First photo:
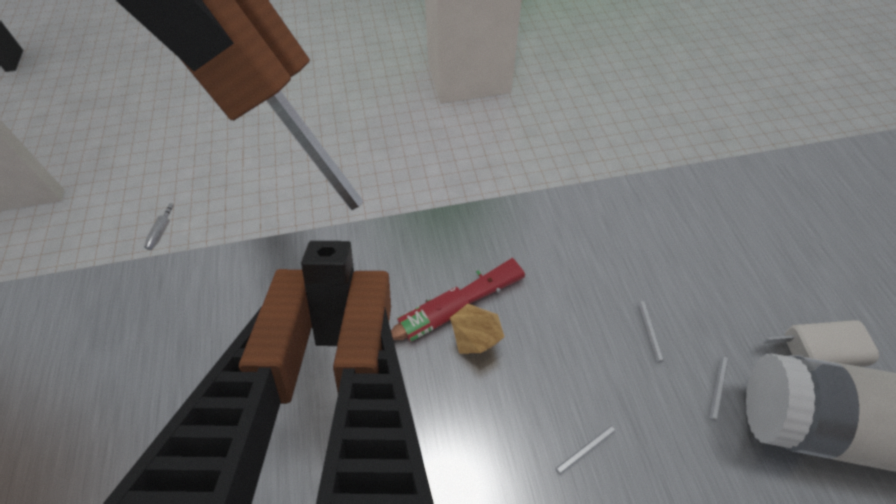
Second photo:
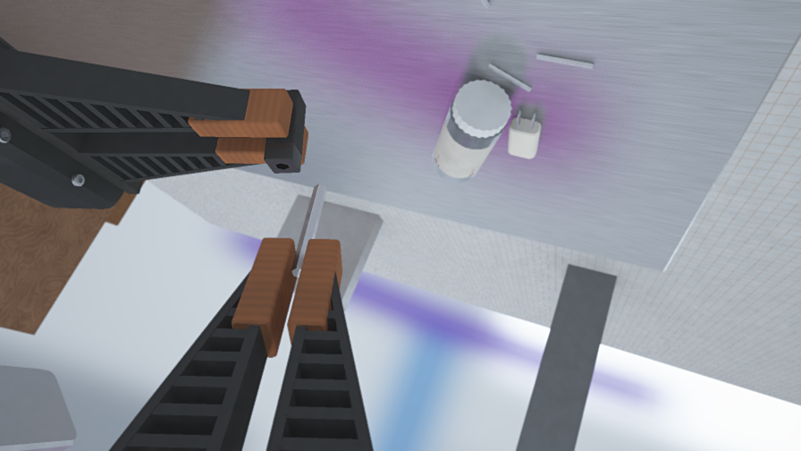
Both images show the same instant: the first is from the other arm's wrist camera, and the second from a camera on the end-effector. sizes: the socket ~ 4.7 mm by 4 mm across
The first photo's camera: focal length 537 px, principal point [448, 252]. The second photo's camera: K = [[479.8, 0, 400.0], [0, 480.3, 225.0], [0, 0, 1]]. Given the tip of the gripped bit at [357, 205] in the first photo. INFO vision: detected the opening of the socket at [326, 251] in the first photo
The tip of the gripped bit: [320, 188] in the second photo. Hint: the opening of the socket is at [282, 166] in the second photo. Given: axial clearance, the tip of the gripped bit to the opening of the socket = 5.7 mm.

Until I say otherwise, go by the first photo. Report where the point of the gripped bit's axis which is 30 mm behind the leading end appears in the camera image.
[278, 103]
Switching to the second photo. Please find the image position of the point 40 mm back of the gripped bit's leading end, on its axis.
[298, 270]
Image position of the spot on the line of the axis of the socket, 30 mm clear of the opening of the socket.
[273, 252]
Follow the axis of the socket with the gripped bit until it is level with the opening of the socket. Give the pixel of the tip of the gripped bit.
[321, 173]
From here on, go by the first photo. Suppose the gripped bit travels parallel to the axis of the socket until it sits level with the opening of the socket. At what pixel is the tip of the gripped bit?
[358, 225]
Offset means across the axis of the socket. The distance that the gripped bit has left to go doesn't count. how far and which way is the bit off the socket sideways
8.6 mm right
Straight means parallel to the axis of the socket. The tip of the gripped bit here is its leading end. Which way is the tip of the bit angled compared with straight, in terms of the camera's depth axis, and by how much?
Toward the camera, 10°
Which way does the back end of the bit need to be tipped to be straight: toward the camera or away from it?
The back end needs to be tipped toward the camera.
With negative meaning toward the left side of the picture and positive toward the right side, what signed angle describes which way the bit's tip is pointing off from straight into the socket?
+30°
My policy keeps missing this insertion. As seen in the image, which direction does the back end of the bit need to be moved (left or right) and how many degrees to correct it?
Right, 30 degrees
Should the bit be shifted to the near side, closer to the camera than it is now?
Yes
